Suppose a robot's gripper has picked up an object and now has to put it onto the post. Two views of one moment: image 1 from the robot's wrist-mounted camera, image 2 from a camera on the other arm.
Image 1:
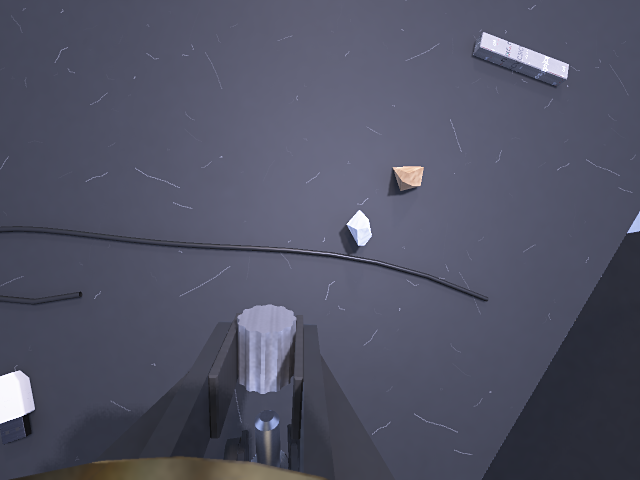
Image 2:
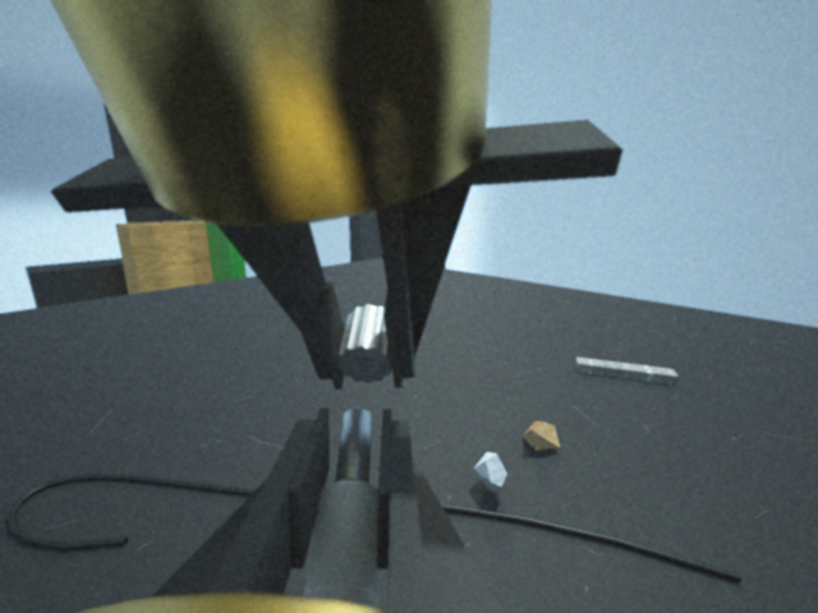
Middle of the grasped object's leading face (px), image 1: [266, 373]
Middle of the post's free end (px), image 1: [266, 415]
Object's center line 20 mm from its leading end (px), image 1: [267, 318]
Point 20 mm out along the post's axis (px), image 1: [264, 367]
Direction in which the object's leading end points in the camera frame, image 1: [-0.06, 0.97, 0.24]
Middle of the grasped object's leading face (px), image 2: [364, 365]
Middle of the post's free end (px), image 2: [358, 411]
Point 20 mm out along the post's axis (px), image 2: [363, 358]
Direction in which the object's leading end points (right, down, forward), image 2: [-0.05, 0.65, -0.76]
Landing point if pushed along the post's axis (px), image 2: [360, 411]
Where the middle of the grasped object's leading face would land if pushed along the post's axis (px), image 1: [268, 415]

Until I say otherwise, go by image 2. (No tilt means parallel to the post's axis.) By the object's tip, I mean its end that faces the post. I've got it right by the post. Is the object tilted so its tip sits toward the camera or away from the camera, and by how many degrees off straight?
Tip toward the camera, 2°

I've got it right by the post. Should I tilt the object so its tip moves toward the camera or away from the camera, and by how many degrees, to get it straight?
Tip away from the camera, 2°

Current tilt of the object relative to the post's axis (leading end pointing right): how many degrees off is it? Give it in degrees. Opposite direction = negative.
-3

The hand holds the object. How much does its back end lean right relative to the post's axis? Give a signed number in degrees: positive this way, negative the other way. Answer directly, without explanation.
3

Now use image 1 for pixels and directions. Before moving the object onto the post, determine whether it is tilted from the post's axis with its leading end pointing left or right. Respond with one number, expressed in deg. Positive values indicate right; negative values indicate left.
-3

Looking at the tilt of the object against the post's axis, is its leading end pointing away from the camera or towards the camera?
Towards
